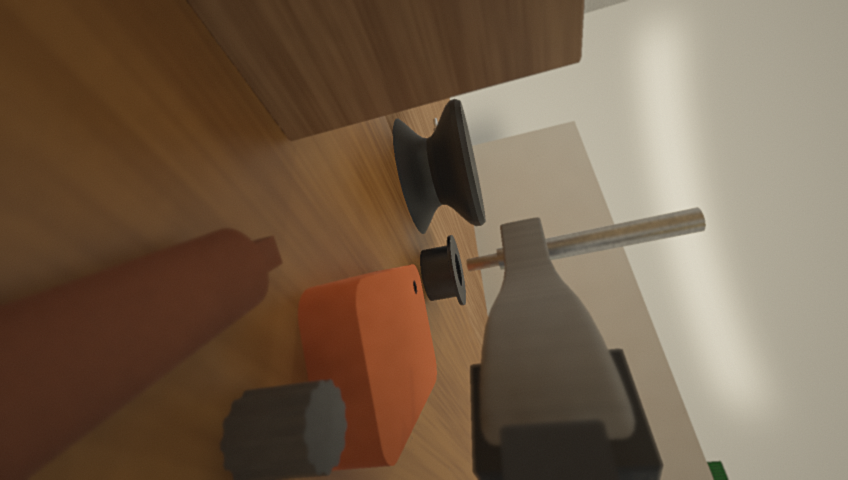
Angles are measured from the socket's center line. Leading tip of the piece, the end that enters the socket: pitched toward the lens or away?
Away
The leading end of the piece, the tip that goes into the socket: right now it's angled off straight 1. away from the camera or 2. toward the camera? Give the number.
1
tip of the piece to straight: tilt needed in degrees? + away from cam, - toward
-5.1°
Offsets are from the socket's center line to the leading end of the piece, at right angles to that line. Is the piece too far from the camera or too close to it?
Too close to the camera, by 10.6 mm.
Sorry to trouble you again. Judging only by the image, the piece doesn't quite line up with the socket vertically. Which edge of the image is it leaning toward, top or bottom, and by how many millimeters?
Top, 4.0 mm
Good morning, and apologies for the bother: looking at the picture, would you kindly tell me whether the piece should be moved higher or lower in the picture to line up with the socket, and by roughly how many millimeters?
Lower, by 4.0 mm
